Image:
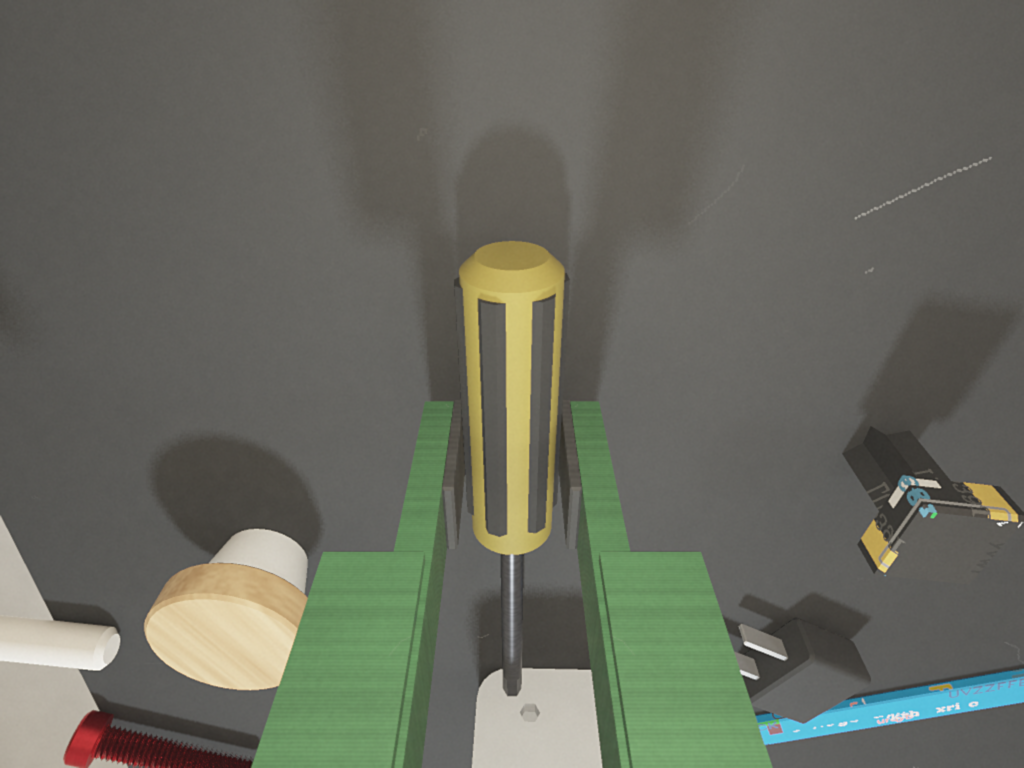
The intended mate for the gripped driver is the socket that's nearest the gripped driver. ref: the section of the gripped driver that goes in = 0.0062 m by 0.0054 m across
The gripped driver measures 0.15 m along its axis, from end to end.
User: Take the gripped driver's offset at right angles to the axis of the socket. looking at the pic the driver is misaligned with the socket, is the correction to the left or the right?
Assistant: to the right
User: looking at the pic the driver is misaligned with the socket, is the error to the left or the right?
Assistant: to the left
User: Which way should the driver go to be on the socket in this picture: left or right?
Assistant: right
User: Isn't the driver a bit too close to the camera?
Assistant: No
